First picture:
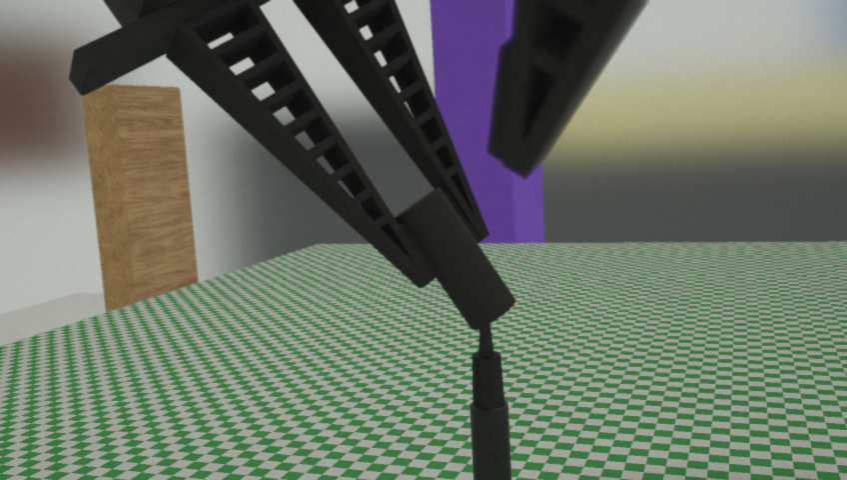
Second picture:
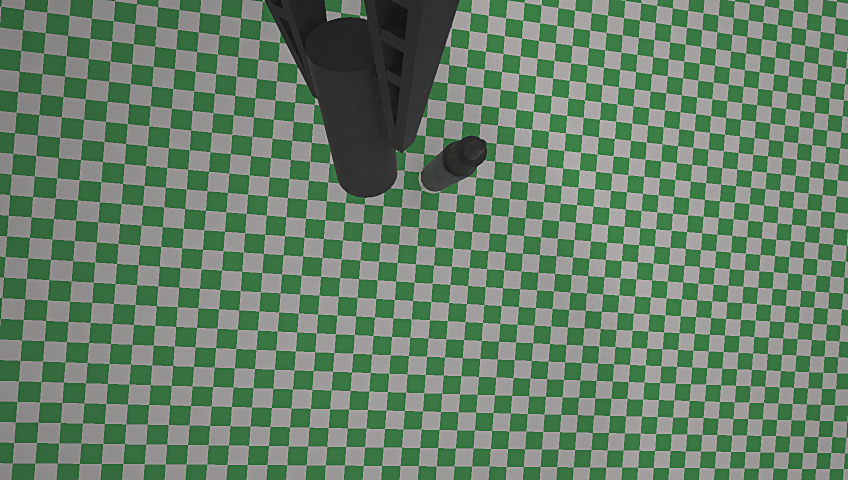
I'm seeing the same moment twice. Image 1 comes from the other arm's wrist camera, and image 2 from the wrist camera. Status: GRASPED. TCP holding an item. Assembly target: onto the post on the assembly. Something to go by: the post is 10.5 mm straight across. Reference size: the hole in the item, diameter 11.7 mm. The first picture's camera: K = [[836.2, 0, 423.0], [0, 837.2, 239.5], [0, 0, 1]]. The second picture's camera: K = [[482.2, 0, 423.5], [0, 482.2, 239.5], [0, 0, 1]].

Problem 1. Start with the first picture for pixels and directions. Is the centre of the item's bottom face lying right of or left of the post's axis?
Right
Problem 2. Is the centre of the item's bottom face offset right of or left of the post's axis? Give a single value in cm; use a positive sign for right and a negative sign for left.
0.28
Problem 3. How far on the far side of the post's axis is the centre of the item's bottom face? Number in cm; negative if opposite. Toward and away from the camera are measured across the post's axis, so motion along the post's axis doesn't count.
-3.32
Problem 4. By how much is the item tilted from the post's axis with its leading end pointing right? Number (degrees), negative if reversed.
31
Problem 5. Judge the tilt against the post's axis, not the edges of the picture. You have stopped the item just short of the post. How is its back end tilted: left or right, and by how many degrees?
Left, 31°
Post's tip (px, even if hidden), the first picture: [484, 321]
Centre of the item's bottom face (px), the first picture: [494, 314]
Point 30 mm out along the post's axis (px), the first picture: [480, 229]
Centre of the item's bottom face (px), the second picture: [367, 173]
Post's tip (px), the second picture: [481, 144]
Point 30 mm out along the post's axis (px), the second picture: [517, 118]
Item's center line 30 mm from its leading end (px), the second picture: [352, 79]
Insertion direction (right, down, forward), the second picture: [-0.14, -0.01, 0.99]
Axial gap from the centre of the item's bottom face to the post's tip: 0.98 cm
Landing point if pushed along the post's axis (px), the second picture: [366, 178]
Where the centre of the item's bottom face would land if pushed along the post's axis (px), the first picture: [495, 348]
